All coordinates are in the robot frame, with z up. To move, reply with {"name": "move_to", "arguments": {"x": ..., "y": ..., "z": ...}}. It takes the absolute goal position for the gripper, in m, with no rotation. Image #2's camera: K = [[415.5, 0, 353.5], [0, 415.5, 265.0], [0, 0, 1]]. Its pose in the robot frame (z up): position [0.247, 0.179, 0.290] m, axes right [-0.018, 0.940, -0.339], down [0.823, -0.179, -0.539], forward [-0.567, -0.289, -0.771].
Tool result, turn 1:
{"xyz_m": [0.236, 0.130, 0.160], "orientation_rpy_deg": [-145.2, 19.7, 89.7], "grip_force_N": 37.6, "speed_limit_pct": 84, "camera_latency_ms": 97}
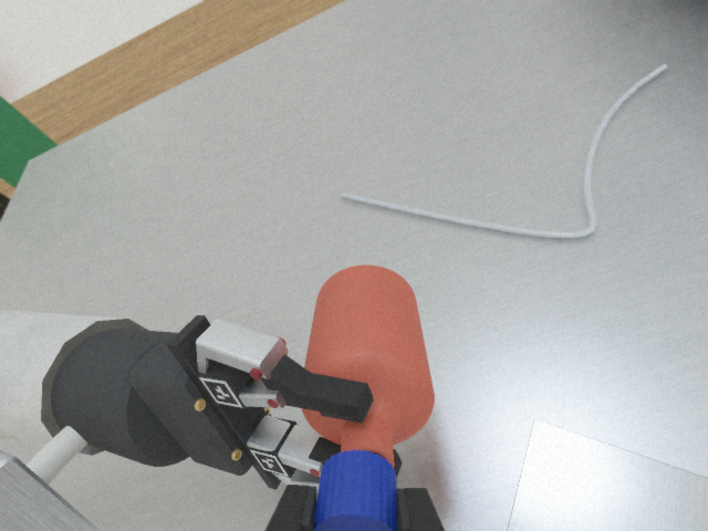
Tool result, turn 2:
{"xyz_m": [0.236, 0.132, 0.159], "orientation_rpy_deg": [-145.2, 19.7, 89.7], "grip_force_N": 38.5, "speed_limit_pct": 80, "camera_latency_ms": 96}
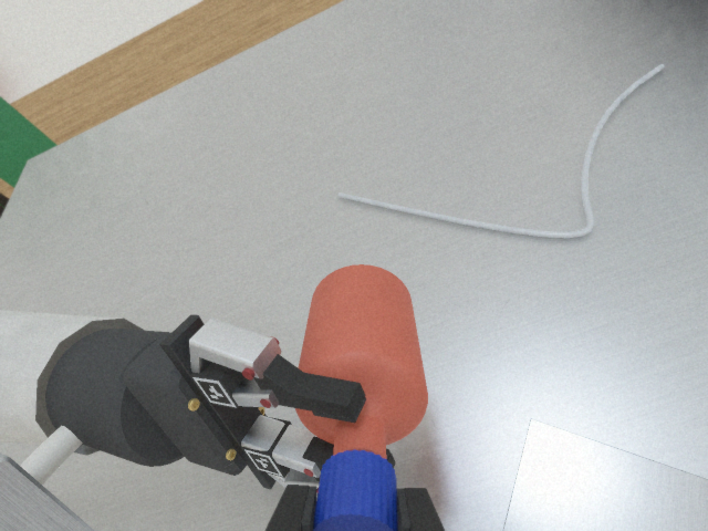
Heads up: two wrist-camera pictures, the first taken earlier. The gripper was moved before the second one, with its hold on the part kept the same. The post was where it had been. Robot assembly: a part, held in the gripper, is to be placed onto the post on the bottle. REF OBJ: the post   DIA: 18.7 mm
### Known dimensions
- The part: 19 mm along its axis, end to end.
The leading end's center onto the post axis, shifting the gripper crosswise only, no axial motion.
{"name": "move_to", "arguments": {"x": 0.241, "y": 0.129, "z": 0.150}}
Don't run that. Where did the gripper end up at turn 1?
[0.236, 0.130, 0.160]
